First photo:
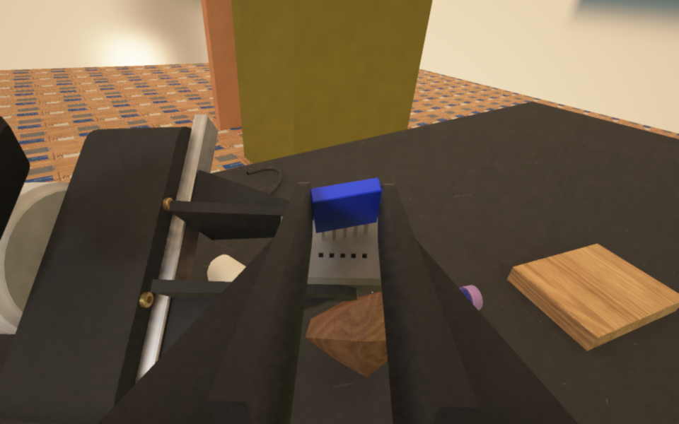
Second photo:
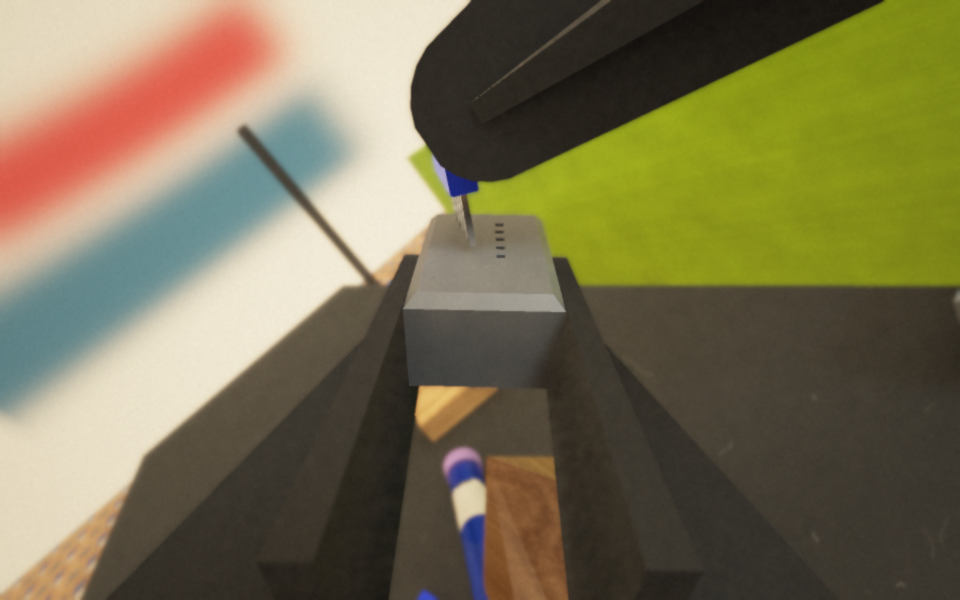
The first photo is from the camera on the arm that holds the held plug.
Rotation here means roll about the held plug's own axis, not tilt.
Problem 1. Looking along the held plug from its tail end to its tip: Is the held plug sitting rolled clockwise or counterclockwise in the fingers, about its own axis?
Counterclockwise
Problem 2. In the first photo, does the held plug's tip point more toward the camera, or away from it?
Away
